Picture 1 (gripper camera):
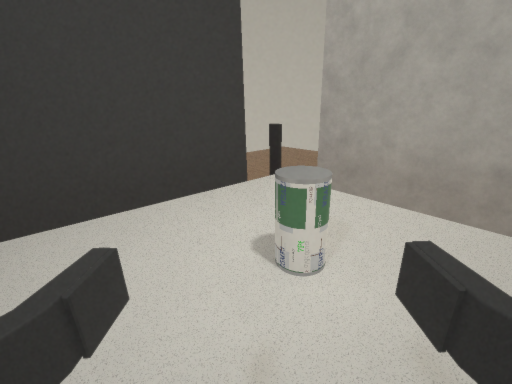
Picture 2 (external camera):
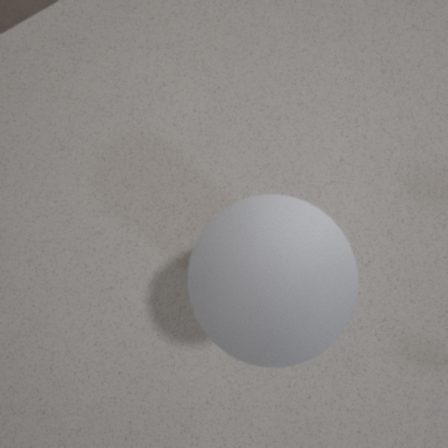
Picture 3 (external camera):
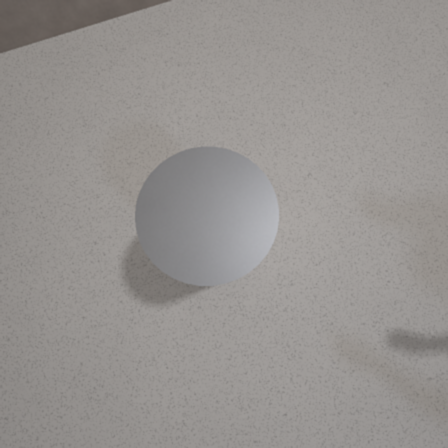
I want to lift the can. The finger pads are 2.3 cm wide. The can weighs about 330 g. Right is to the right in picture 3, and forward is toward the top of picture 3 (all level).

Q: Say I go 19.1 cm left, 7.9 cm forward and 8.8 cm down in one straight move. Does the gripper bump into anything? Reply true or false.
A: true
